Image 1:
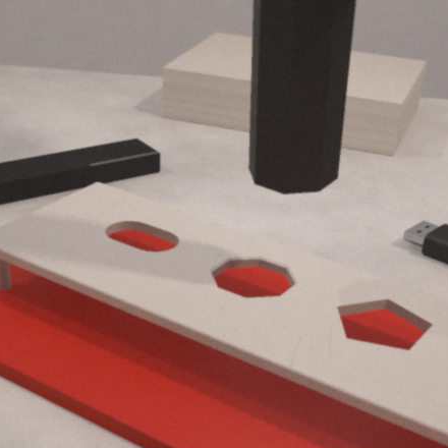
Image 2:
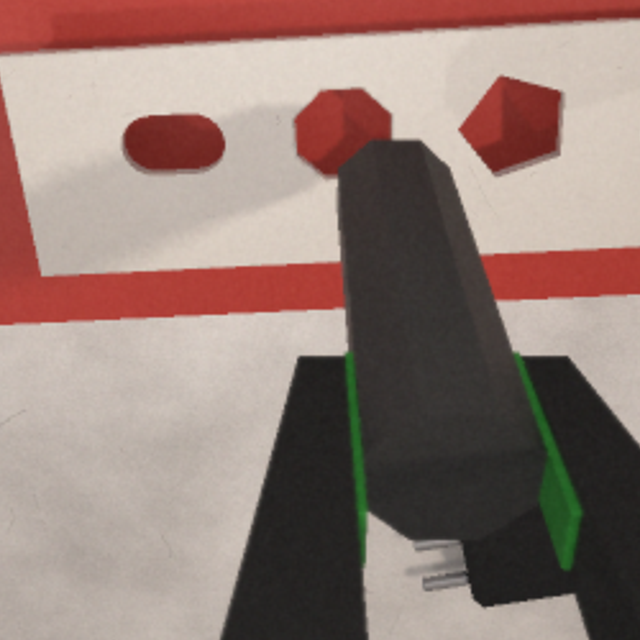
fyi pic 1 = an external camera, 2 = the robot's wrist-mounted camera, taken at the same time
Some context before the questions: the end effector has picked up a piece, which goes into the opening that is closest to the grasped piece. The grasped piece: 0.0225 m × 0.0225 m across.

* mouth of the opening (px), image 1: (253, 276)
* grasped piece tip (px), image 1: (292, 173)
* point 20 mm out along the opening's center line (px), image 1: (259, 214)
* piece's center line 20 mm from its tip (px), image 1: (297, 101)
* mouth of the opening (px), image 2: (343, 136)
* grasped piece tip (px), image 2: (392, 188)
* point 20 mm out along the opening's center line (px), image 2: (347, 168)
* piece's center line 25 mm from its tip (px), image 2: (407, 260)
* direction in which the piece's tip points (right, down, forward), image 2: [-0.01, -0.48, 0.88]
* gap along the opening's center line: 34.1 mm
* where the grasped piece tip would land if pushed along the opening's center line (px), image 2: (378, 130)
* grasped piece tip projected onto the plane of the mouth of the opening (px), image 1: (280, 283)
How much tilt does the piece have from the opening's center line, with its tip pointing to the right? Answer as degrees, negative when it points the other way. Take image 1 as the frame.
3
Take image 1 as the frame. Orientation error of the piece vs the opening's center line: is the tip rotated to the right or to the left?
right
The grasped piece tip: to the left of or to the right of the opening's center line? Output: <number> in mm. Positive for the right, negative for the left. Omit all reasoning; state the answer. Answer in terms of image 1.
8.0
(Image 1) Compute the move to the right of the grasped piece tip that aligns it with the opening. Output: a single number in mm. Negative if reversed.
-8.0
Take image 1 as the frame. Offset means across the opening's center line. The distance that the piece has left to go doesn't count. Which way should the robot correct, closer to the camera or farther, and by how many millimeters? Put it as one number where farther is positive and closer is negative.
+3.1 mm
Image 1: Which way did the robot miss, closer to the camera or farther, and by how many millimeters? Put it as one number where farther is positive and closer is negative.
-3.1 mm
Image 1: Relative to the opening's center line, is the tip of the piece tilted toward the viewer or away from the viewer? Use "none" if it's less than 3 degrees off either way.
away
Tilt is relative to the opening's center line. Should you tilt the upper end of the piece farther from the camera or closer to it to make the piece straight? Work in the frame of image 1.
farther
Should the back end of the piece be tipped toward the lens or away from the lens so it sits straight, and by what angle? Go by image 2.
Toward the lens, 6°
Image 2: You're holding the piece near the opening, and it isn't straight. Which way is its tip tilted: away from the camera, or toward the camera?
toward
